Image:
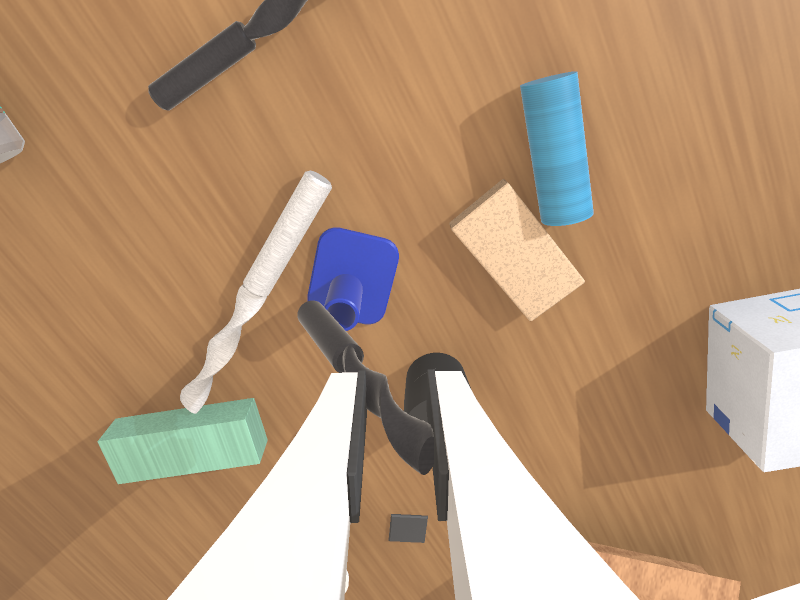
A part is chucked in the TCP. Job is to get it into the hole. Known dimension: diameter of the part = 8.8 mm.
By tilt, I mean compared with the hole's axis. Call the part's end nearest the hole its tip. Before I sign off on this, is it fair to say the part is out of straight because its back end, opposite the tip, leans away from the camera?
No
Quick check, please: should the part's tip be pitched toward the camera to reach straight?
Yes
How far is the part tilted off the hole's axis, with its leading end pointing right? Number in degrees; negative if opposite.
-23.3
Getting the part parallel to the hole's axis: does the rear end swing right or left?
left
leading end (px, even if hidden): [310, 312]
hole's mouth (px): [340, 315]
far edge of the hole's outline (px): [337, 328]
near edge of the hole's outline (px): [344, 303]
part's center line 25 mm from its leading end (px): [336, 344]
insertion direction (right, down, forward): [-0.02, -0.39, 0.92]
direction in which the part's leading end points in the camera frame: [-0.44, -0.33, 0.84]
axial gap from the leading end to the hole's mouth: 2 mm
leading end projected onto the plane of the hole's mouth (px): [310, 310]
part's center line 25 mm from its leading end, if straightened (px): [297, 351]
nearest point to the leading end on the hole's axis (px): [340, 318]
